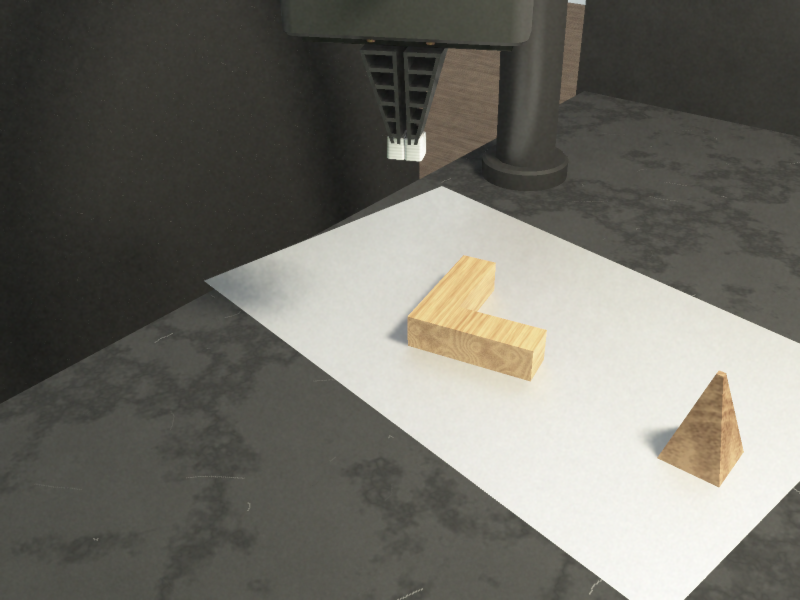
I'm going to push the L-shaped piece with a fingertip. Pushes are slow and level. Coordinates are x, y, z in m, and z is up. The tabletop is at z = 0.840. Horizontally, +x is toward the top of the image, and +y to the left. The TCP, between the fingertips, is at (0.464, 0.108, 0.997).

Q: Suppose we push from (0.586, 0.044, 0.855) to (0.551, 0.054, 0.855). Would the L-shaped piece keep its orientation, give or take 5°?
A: Yes
